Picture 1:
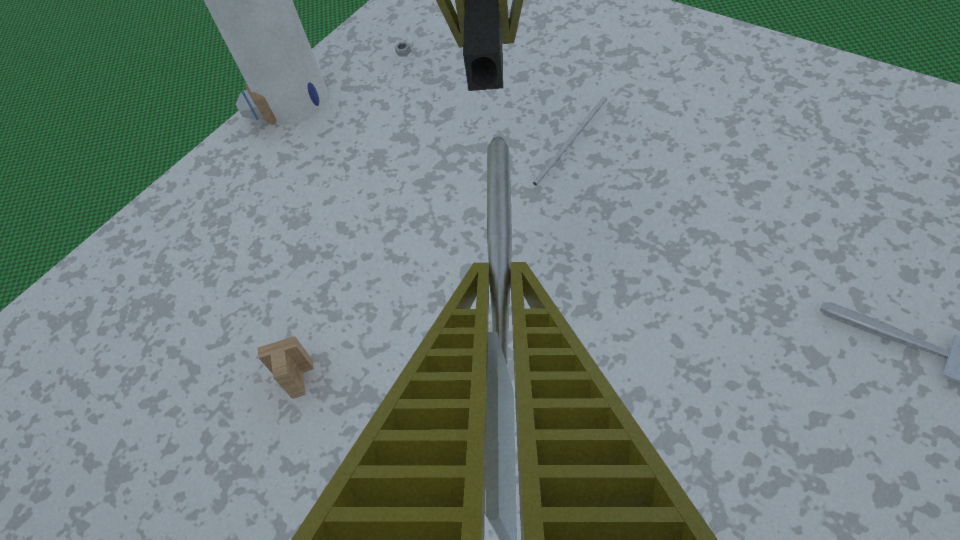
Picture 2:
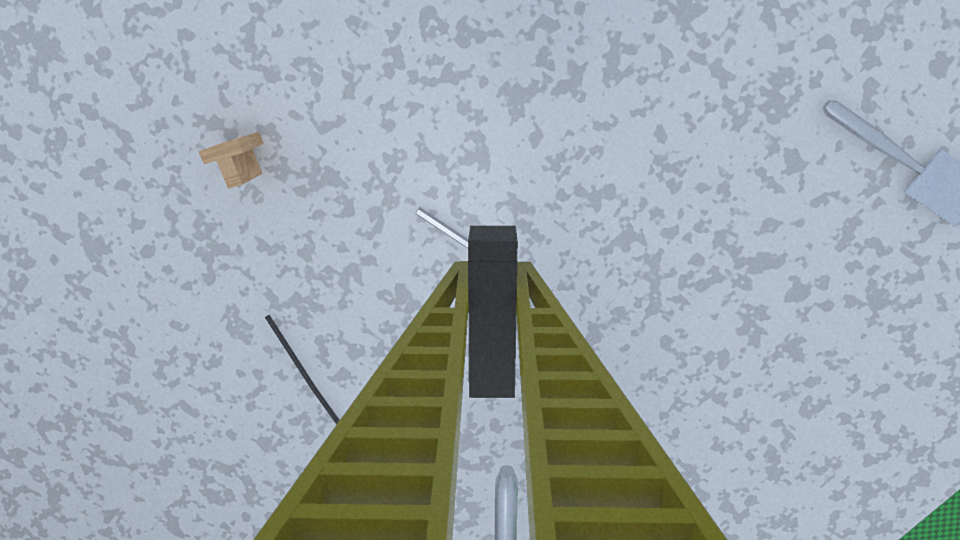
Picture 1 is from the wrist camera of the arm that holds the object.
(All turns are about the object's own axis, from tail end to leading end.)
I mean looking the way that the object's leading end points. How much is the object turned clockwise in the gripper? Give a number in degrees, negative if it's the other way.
-7
